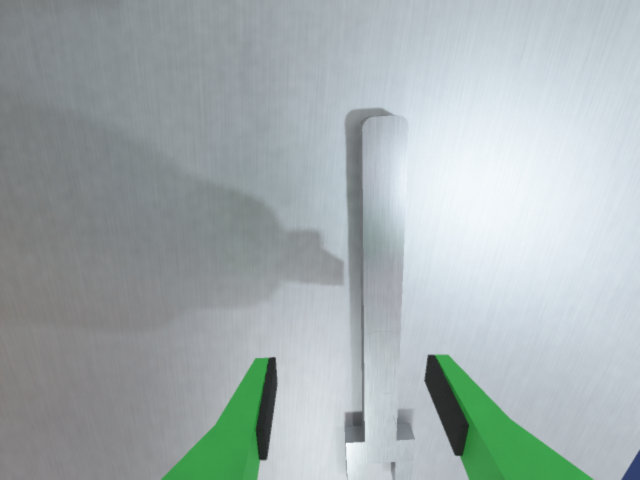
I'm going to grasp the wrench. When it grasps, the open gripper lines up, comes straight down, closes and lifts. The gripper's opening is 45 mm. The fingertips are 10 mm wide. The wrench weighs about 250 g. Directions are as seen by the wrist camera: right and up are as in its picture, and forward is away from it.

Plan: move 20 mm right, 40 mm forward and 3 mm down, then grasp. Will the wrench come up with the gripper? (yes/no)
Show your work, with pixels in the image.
Open fingertips: [335, 339] and [441, 337]
Their height above the table: 12 mm
Way in: clear.
Between the pads: nothing. They close 2 mm short of it.
Answer: no
